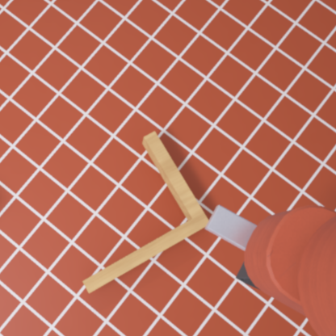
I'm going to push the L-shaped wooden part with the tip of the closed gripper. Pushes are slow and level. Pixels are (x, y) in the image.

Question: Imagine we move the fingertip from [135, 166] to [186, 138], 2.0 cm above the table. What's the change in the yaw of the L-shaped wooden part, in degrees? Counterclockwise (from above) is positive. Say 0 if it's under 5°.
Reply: -26
